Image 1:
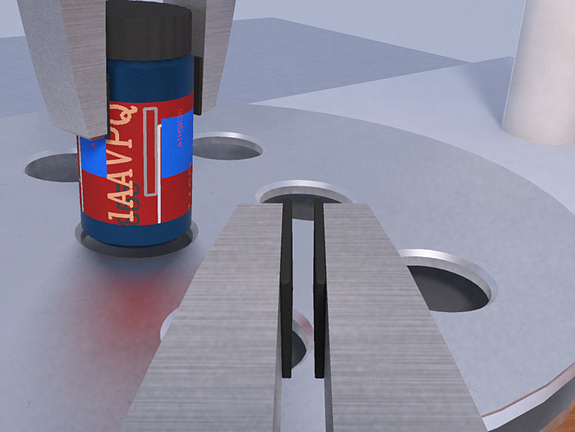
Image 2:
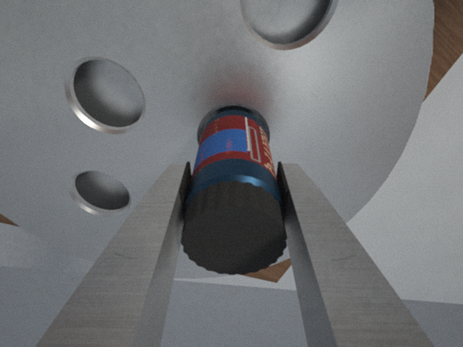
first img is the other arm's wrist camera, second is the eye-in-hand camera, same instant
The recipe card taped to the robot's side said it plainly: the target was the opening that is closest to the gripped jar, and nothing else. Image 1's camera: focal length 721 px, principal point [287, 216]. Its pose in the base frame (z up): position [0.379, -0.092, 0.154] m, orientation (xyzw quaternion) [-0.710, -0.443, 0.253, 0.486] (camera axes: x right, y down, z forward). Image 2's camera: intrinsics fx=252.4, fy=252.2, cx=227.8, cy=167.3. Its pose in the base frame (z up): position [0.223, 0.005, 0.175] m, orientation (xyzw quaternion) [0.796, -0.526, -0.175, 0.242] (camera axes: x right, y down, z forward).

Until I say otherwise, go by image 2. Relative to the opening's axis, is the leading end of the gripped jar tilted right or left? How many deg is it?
0 degrees

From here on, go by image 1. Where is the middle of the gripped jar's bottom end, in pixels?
[137, 226]

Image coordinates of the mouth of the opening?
[137, 230]

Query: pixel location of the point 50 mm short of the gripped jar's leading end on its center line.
[134, 84]

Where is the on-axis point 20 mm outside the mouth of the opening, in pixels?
[136, 176]

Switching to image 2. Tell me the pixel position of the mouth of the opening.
[233, 138]

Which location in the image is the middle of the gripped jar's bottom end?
[233, 139]

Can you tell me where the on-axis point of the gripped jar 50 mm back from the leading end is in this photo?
[233, 197]

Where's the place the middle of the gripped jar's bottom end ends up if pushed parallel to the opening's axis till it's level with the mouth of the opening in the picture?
[233, 138]

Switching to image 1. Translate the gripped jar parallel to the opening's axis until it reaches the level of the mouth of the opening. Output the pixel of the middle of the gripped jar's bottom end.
[137, 230]
